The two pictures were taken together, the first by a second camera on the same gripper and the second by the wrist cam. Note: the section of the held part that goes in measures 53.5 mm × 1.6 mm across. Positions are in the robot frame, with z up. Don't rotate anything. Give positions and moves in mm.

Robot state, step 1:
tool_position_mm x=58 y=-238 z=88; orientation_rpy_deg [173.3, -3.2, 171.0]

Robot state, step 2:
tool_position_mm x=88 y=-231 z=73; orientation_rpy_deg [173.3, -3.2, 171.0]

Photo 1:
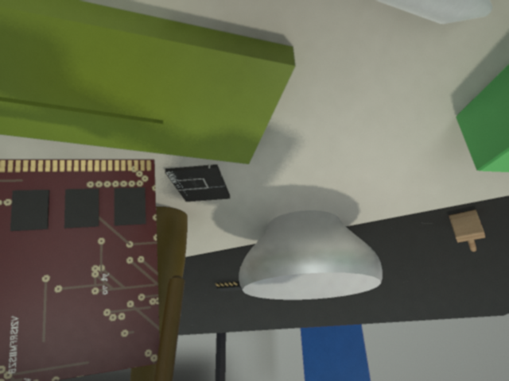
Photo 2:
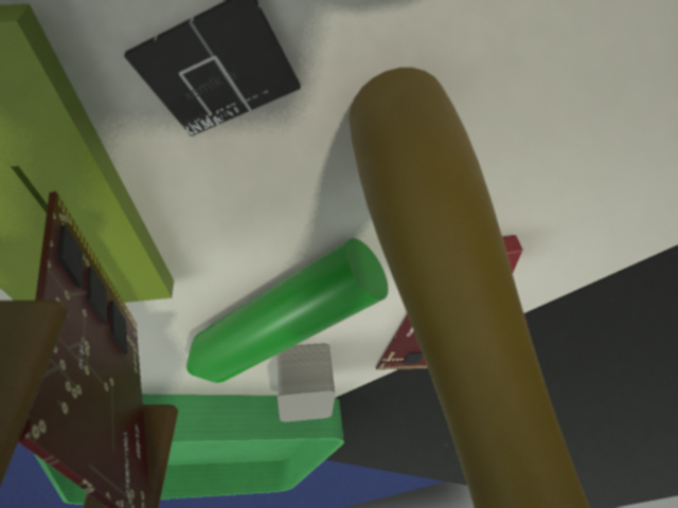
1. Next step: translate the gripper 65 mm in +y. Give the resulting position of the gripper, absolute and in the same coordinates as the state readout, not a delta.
x=88 y=-166 z=73

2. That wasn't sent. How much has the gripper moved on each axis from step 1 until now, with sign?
x=30 y=7 z=-15
